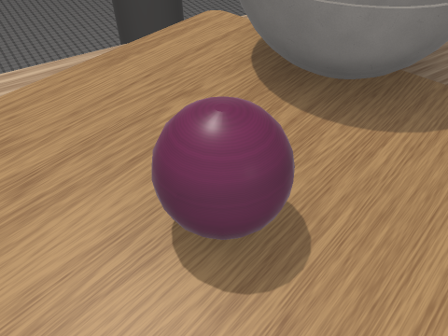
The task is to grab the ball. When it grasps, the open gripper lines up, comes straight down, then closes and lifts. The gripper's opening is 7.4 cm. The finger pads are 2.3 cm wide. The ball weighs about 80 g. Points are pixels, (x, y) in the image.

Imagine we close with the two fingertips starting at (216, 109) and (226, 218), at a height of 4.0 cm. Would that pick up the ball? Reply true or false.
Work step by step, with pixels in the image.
Way in: clear.
The fingers overlap it by 2.4 cm from their tips.
Width at the pads: 6.0 cm
Once gripped, the pads press on it about 10° from head-on.
Weight: about 80 g
Center of mass: (223, 169), 0.2 cm horizontally from the middle of where it's gripped
The pads can hold that.
Answer: true
